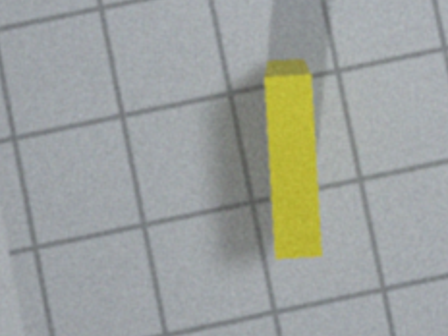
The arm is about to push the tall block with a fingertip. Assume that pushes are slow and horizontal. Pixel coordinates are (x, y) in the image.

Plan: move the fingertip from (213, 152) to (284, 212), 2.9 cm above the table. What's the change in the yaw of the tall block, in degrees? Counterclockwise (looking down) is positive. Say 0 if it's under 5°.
18
